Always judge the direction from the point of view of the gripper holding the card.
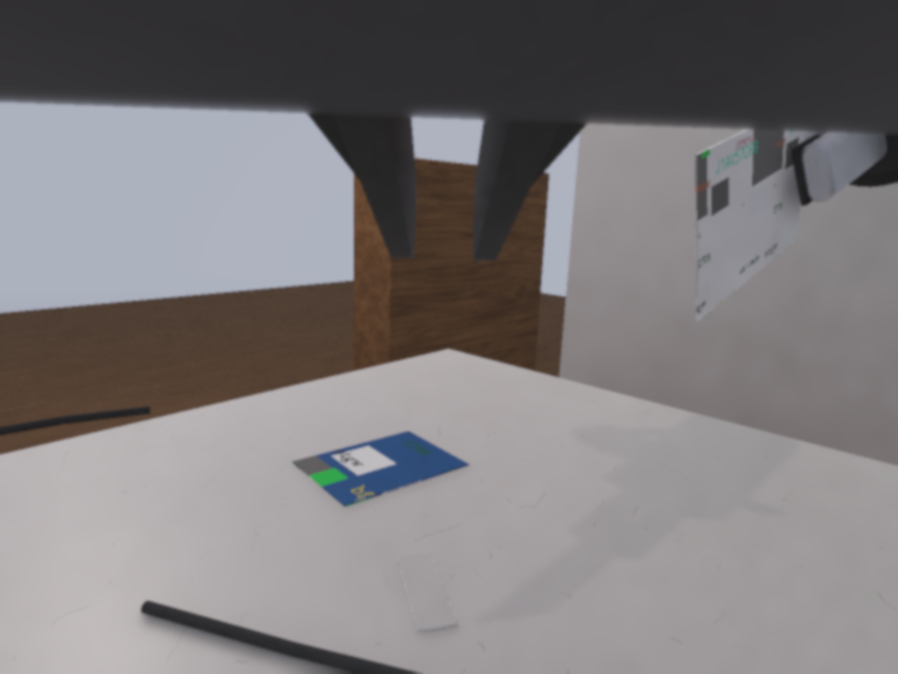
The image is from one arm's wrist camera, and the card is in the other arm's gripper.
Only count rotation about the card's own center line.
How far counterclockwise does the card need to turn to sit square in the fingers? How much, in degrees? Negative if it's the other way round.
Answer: -12.6

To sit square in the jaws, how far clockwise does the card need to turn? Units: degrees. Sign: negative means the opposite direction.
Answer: 12.6
